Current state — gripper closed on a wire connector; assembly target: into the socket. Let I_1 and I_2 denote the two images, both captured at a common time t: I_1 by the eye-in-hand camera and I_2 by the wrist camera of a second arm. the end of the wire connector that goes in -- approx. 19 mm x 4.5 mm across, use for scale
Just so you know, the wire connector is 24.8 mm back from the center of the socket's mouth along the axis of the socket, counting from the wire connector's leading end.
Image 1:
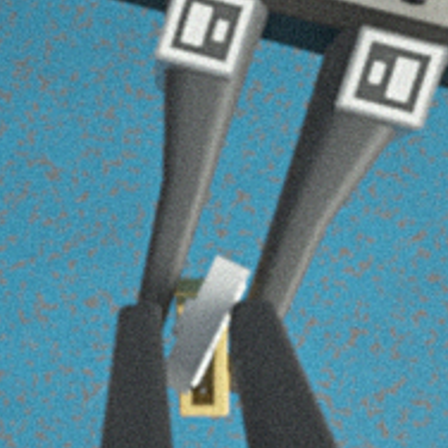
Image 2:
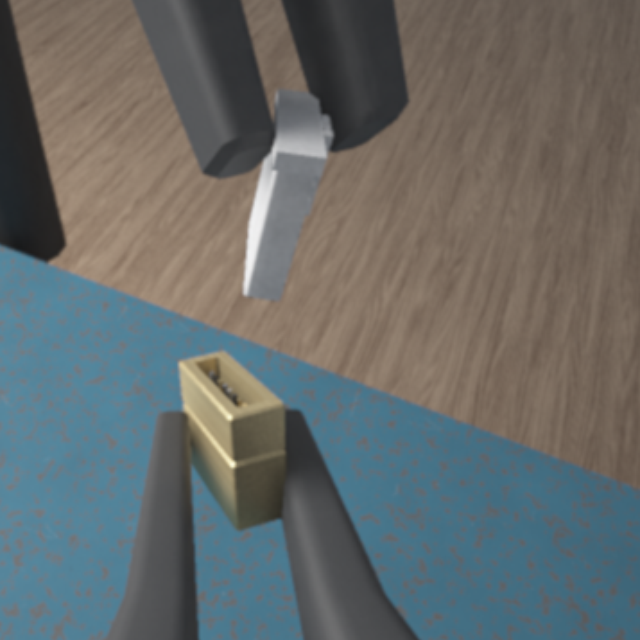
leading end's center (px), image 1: (207, 330)
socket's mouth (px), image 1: (202, 361)
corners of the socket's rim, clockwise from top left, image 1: (188, 316), (215, 315), (216, 406), (190, 406)
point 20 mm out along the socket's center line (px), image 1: (209, 400)
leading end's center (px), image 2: (263, 260)
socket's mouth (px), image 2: (226, 380)
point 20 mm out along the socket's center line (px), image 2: (219, 270)
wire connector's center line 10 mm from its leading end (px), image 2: (281, 190)
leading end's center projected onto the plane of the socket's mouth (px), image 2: (268, 418)
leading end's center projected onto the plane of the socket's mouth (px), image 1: (199, 292)
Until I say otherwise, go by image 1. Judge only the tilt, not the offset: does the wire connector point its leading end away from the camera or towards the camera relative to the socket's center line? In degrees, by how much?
21° away
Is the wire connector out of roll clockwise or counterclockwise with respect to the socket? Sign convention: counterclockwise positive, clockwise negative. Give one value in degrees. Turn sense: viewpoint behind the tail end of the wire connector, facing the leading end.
-27
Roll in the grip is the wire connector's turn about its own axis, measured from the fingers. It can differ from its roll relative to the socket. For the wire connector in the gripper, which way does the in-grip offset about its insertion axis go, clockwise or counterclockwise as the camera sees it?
clockwise
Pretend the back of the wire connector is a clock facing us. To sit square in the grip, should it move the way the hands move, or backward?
It should move backward, 29°.
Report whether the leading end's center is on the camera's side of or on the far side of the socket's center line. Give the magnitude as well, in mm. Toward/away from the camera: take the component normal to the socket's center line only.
14.8 mm to the camera's side
